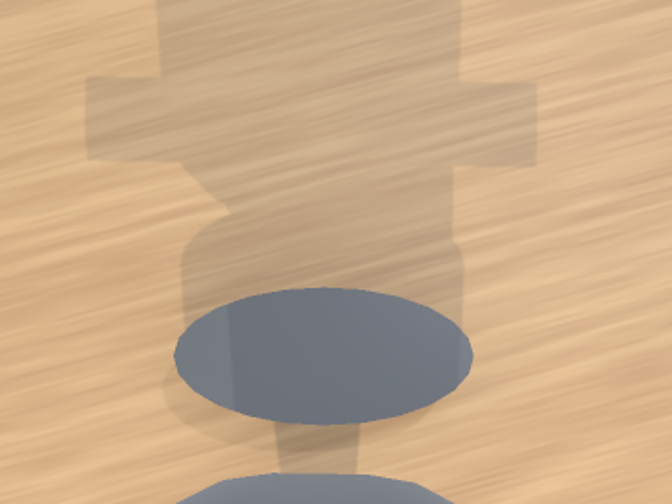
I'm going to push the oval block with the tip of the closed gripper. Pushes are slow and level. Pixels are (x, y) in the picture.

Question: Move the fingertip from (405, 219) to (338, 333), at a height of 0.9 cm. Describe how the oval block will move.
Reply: It slides along with almost no turn.
